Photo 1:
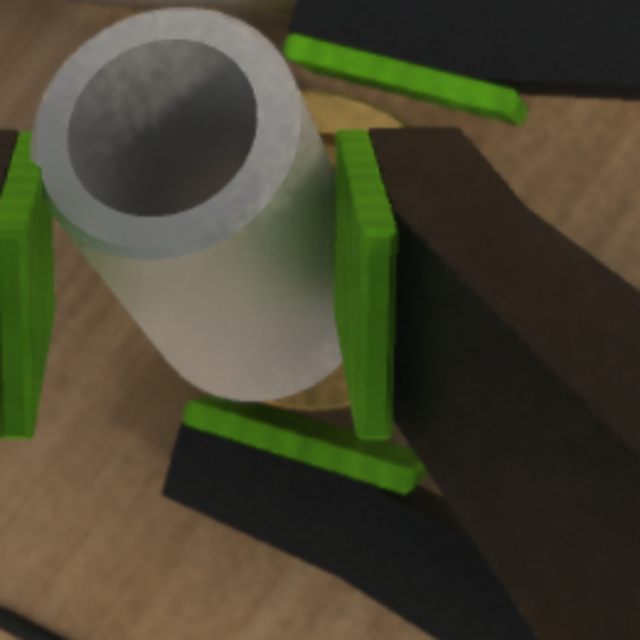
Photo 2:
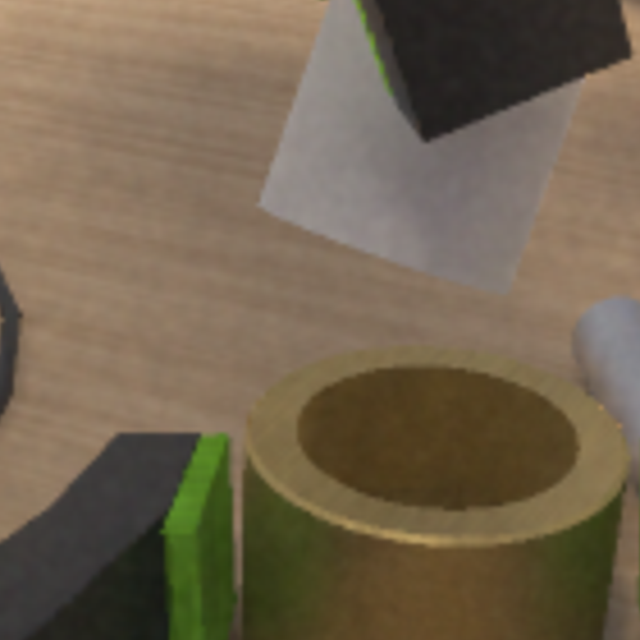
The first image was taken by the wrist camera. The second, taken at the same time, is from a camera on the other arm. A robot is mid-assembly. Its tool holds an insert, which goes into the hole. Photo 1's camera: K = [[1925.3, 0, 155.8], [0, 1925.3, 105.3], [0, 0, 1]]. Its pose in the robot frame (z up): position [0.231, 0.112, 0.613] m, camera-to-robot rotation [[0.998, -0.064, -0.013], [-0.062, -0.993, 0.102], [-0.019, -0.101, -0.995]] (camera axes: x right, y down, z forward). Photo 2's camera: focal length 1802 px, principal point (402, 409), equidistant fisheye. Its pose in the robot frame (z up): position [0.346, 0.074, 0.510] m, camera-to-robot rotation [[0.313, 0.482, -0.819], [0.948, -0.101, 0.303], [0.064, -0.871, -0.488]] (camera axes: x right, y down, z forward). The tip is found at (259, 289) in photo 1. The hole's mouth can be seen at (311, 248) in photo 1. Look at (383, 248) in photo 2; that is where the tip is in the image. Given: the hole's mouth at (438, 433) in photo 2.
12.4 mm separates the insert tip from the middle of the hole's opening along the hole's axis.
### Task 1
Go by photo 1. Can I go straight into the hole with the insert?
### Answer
Not yet. Swing the insert's back end 14° to the right and 21° toward the bottom of the picture, pivoting on its tip. Shift the insert 4.9 mm to the right and 3.6 mm toward the top of the picture. Then slide it straight in.
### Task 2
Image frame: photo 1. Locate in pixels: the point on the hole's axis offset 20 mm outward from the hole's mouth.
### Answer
(327, 241)
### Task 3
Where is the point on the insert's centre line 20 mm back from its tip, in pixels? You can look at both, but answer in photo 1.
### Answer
(199, 188)
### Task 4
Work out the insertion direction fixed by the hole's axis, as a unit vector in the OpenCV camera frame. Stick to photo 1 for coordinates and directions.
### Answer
[0.02, 0.10, 0.99]
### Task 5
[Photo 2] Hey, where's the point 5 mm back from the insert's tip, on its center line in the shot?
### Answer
(407, 180)
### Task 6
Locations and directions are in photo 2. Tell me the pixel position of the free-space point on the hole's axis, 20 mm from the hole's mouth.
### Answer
(460, 172)
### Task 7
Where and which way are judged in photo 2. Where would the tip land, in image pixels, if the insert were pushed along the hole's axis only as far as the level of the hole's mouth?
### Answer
(373, 403)
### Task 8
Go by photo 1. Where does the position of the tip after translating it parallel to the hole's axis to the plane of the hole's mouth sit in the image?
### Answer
(254, 290)
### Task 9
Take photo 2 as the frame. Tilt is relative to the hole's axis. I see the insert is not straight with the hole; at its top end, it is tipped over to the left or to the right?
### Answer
It is tipped to the right.
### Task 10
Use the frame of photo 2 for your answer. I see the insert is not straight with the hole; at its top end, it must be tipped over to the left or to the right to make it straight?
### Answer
It must be tipped to the left.
